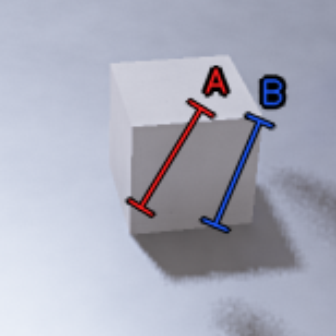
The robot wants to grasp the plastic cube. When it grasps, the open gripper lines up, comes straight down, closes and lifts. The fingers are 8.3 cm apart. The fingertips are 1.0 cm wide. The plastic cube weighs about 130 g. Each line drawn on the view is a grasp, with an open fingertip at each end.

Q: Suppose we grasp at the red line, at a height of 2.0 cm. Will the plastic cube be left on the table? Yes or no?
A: No
